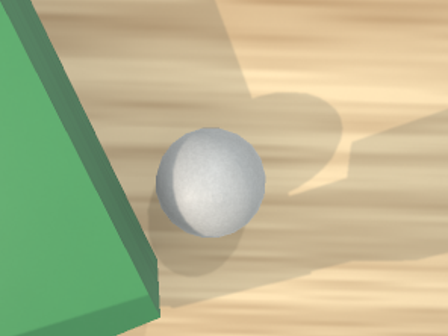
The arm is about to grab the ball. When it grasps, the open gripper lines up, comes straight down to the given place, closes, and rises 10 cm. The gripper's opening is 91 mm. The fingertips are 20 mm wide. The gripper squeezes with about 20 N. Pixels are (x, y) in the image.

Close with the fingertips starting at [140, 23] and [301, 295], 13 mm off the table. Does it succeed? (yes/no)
yes
